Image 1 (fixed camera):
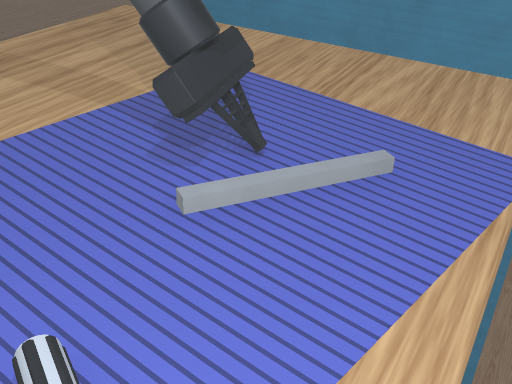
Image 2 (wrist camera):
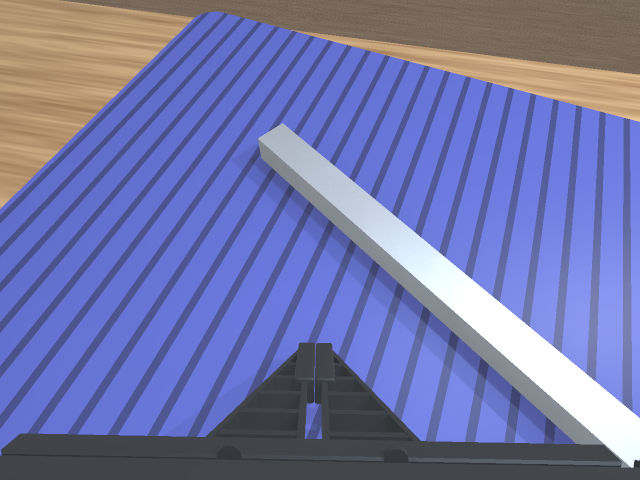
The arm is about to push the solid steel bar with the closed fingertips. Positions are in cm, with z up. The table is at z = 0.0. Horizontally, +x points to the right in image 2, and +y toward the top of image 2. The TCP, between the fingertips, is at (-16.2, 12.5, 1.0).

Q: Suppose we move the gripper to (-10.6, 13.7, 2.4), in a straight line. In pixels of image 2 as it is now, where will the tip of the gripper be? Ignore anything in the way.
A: (465, 311)

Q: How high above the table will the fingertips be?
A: 2.4 cm

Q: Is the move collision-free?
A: Yes.

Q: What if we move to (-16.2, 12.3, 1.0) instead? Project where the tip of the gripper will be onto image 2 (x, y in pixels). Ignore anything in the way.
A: (315, 356)

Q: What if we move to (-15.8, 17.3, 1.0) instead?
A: (323, 244)
